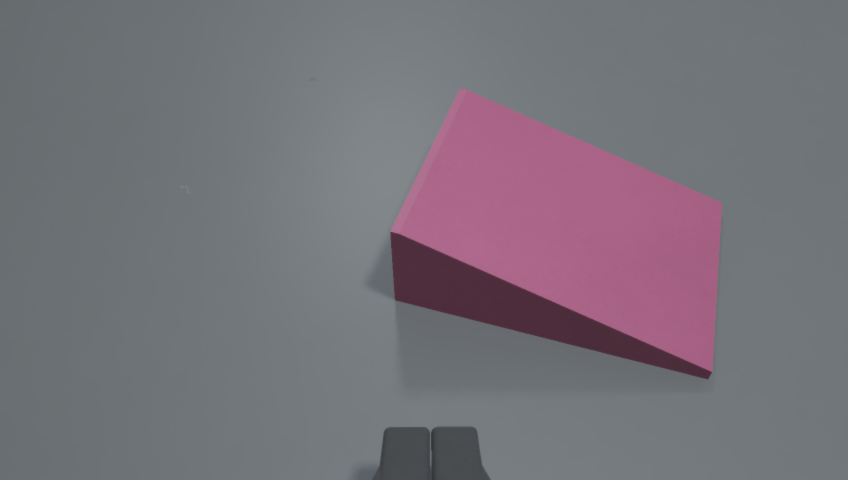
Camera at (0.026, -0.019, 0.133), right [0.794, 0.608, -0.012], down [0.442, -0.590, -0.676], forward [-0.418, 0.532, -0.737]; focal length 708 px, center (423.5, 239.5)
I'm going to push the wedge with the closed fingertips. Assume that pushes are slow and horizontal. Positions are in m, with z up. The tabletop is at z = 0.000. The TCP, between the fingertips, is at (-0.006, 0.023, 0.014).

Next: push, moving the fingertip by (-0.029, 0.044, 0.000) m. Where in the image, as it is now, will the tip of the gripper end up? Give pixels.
(445, 251)

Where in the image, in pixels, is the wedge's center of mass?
(532, 222)

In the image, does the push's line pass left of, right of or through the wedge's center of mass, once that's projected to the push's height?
Left of it

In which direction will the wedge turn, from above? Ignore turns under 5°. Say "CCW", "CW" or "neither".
CW
